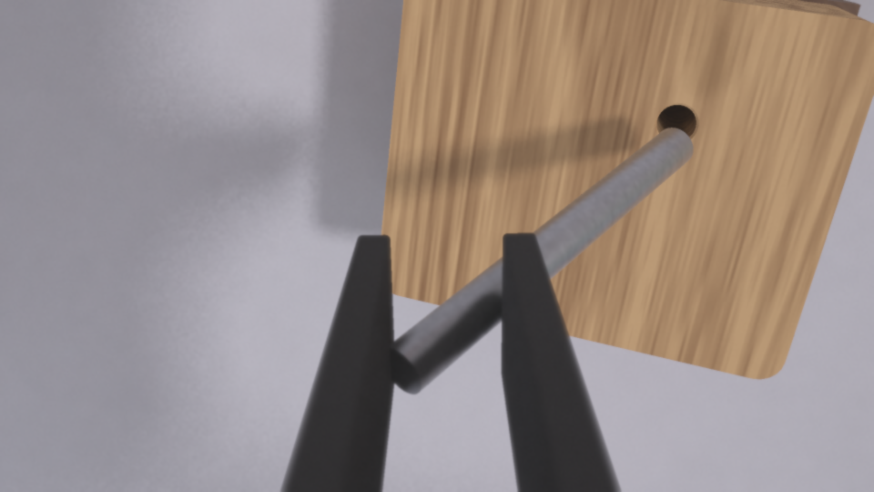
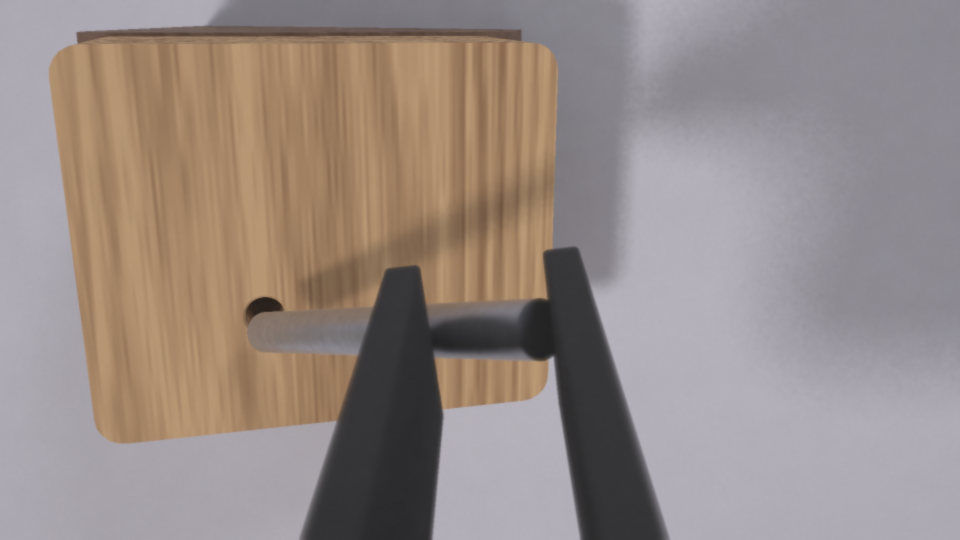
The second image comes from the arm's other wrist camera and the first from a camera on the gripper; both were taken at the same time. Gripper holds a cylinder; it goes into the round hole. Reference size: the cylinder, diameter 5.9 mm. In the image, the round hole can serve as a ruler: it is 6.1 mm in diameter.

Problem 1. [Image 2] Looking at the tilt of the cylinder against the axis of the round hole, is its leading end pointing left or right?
left
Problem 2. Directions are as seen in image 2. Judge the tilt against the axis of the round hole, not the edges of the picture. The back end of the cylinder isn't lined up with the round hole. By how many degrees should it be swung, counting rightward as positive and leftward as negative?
-24.8°
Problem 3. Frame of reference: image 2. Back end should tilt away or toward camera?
away
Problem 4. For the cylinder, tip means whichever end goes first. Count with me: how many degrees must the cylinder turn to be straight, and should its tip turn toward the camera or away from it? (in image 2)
18.0 degrees, toward the camera.
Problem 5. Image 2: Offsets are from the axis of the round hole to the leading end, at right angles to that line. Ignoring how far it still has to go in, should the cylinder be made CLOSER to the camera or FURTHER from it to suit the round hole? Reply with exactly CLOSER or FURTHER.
FURTHER
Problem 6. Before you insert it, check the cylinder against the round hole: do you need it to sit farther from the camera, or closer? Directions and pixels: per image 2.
Farther
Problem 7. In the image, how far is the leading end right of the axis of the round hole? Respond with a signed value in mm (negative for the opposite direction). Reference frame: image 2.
-0.1
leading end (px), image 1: [674, 146]
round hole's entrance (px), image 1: [676, 124]
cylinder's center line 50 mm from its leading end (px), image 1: [456, 325]
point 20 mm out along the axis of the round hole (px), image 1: [676, 154]
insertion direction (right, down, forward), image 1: [0.27, -0.35, 0.90]
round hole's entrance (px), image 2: [265, 316]
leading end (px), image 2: [266, 332]
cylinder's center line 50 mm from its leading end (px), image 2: [480, 330]
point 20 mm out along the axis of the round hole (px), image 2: [269, 364]
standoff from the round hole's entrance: 10.3 mm
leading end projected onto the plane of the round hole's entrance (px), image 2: [264, 309]
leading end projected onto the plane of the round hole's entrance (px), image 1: [675, 131]
